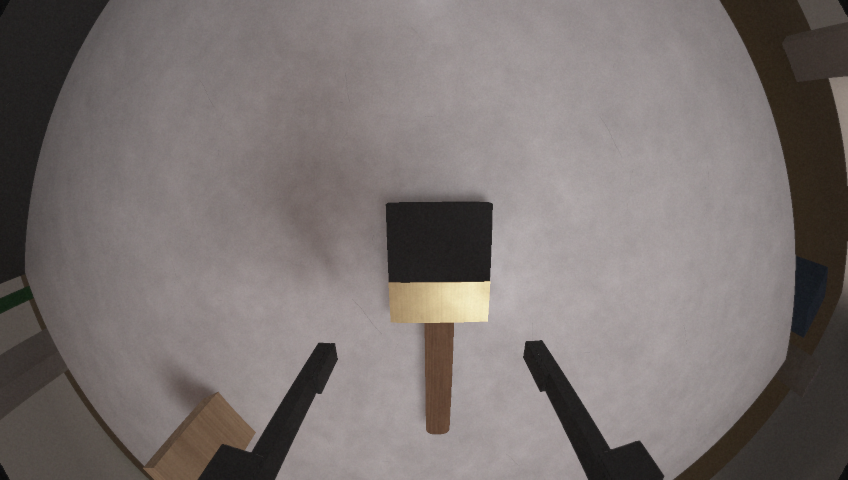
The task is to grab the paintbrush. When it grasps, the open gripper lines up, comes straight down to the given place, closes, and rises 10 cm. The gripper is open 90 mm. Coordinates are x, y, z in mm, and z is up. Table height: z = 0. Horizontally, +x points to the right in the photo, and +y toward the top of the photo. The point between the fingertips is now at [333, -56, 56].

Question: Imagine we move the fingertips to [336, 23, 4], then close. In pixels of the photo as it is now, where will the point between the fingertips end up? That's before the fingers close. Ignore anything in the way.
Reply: [436, 178]

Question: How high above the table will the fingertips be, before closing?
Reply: 4 mm

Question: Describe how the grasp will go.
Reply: The fingers miss it, and close on air.

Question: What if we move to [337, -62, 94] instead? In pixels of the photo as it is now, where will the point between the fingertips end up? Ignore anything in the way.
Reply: [441, 419]

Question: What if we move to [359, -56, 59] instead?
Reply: [485, 356]

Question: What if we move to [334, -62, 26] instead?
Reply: [431, 333]

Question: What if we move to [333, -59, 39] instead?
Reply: [430, 341]

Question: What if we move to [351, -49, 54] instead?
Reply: [469, 338]

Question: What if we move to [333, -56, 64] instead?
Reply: [430, 364]
